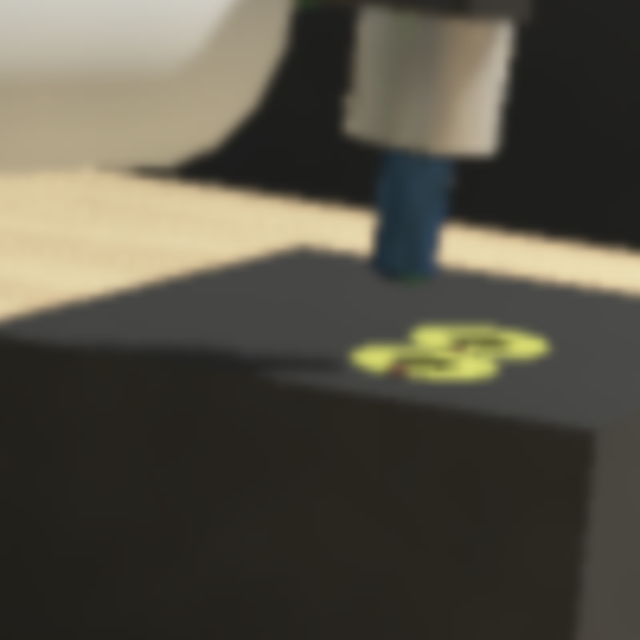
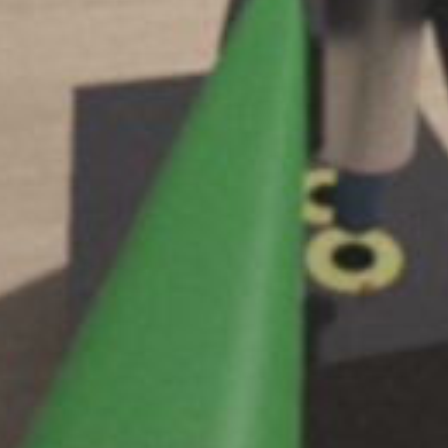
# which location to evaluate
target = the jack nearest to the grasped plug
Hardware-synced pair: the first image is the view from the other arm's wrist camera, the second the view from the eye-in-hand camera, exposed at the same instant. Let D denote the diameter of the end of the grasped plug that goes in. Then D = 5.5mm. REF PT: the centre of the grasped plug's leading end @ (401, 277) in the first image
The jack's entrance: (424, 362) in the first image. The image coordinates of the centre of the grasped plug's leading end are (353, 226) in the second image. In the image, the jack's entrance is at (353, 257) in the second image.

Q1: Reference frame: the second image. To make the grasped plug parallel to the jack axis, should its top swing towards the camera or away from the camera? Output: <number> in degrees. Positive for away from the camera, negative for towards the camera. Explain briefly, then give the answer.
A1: If it were straight, the grasped plug would be seen about 54° from end-on
It's seen about 54° from end-on
Its top leans 54 - 54 = 0°
Final answer: 0
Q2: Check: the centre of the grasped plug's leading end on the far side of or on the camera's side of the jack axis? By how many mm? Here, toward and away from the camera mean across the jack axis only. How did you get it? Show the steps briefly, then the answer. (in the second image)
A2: The second image: bottom at (353, 226), jack at (353, 257)
The first image: bottom at (401, 277), jack at (424, 362)
Let g be the gap along the axis, d the offset away from the second image's camera, and s the offset to the right in the second image
s ≈ 0.0 mm
In the second image it looks 3.3 mm out along the axis: 0.79 g + 0.61 d = 3.3
In the first image it looks 6.5 mm out along the axis: 0.98 g + 0.14 d - 0.11 s = 6.5
Solving: g = 7.2 mm, d = -3.9 mm
Final answer: 3.9 mm to the camera's side
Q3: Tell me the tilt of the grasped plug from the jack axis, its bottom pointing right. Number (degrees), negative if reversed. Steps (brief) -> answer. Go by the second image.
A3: Bottom at (353, 226)
20 mm back along its center line: (369, 70)
If it were straight, that would be at (355, 70)
The difference has a component of 13.7 px right
At about 8.92 px/mm, that's 13.7 / 8.92 = 1.5 mm
Its top leans asin(1.5 / 20) = 4° that way, so its bottom points left
Final answer: -4
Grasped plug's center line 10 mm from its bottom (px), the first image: (418, 151)
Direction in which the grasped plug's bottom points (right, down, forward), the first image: [-0.15, 0.93, 0.35]
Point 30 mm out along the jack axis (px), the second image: (355, 31)
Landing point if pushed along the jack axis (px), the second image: (353, 279)
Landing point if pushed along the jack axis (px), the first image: (394, 367)
